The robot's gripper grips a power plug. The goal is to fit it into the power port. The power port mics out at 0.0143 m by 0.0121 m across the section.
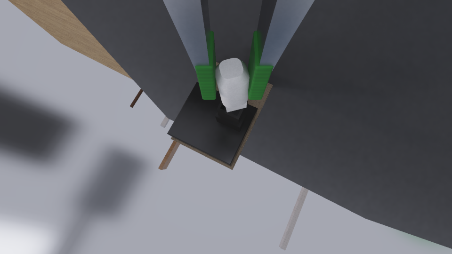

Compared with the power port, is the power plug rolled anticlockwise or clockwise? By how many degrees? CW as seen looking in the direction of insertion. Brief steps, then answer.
Across its tip, its midline runs from (225, 104) to (244, 99)
Matched to the power port, that would run from (225, 98) to (243, 106)
So it's rolled about 40° anticlockwise
Final answer: anticlockwise, 40 degrees
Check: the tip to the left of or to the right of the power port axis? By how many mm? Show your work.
Tip at (234, 102), power port at (232, 105)
Gap along the axis ≈ 9.1 mm
Pushed straight in, it lands at (234, 106)
Its miss has a component of 2.7 px to the right
Scale that way ≈ 1.33 px/mm
Offset = 2.7 / 1.33 = 2.0 mm
Final answer: right, 2.0 mm
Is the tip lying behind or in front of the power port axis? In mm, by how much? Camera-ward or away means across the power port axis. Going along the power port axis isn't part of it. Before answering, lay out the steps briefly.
Tip at (234, 102), power port at (232, 105)
Gap along the axis ≈ 9.1 mm
Pushed straight in, it lands at (234, 106)
Its miss has a component of 1.9 px toward the viewer
Scale that way ≈ 1.24 px/mm
Offset = 1.9 / 1.24 = 1.5 mm
Final answer: in front, 1.5 mm
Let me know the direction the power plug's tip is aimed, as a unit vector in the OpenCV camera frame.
[0.08, 0.24, 0.97]
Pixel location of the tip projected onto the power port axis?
(231, 100)
